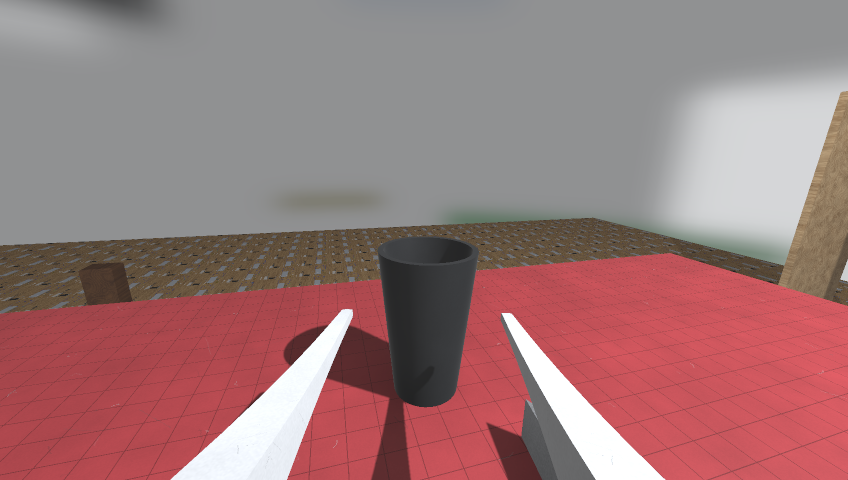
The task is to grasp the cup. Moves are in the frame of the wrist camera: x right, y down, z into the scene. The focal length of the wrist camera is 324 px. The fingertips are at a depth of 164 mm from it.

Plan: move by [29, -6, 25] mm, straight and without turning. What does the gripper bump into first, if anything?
The cup

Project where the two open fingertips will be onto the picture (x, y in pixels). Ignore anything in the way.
[411, 291] and [540, 294]
